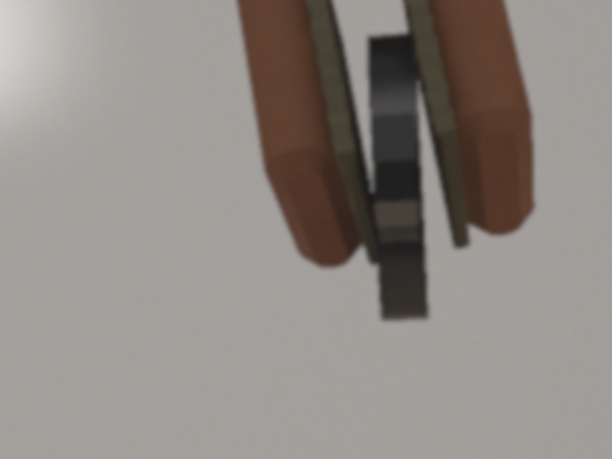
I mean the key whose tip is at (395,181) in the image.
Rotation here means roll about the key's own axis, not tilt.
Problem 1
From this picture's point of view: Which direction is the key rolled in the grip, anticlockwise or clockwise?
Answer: clockwise

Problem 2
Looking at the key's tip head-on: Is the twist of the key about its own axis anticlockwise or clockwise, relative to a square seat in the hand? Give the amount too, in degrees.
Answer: clockwise, 8.5°

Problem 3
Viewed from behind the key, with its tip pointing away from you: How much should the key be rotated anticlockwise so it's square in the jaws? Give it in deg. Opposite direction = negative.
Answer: -8.5
